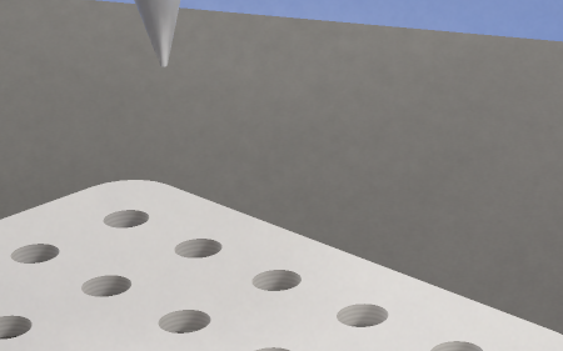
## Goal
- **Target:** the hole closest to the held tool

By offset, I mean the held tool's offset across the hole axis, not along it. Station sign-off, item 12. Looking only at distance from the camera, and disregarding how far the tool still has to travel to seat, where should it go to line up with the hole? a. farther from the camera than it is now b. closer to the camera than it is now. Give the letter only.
b
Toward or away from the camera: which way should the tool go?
Toward the camera
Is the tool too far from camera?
Yes
